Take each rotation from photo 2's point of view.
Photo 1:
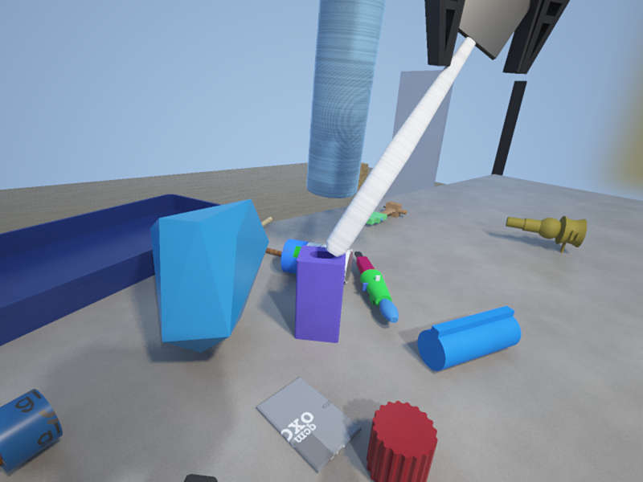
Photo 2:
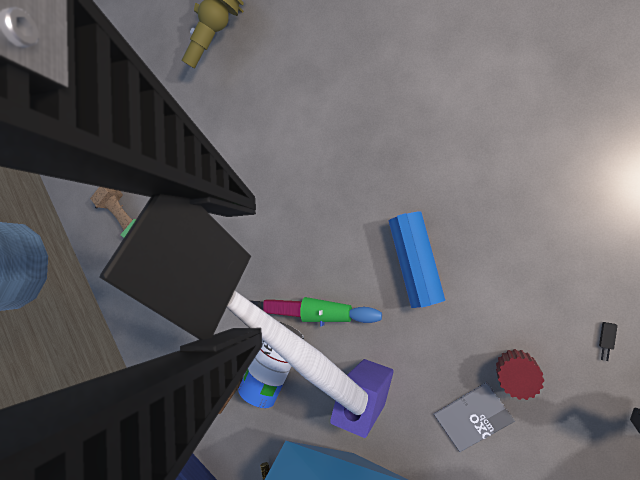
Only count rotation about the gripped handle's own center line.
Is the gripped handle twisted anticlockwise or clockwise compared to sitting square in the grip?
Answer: Clockwise

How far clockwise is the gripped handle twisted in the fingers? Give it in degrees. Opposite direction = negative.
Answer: 10
